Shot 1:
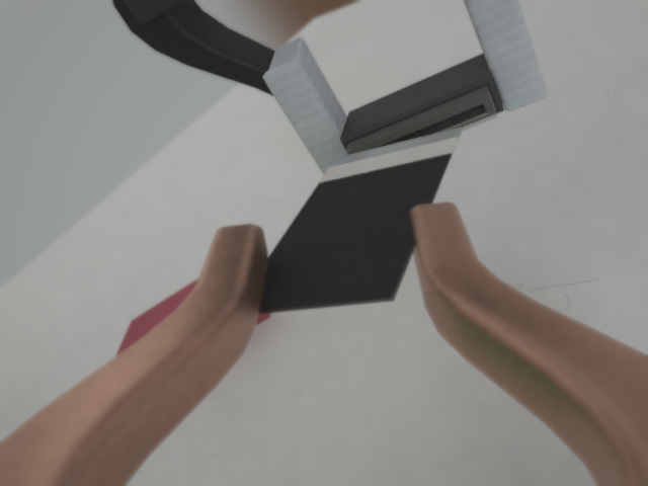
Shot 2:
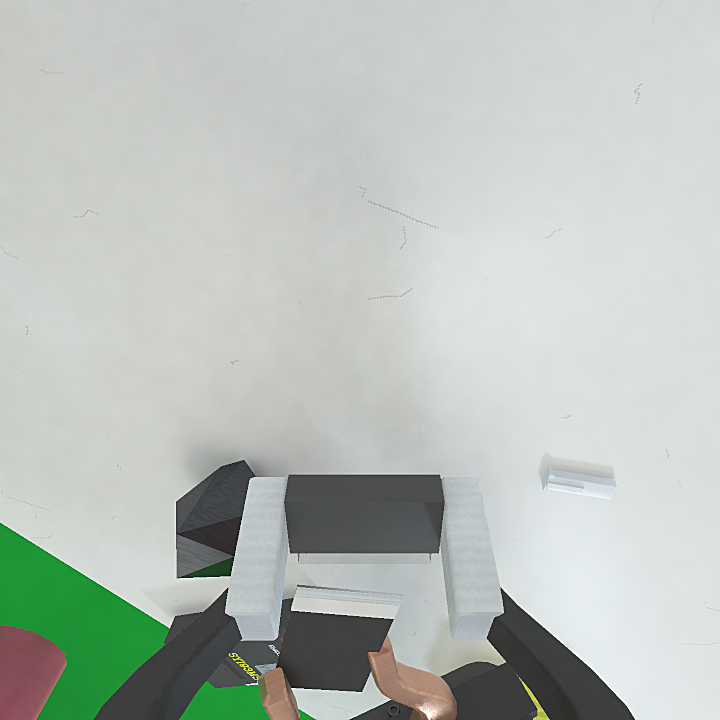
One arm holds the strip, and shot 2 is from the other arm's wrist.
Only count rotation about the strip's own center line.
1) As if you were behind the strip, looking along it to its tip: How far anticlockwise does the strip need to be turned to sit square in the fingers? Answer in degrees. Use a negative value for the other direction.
-18
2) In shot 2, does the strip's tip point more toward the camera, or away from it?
toward
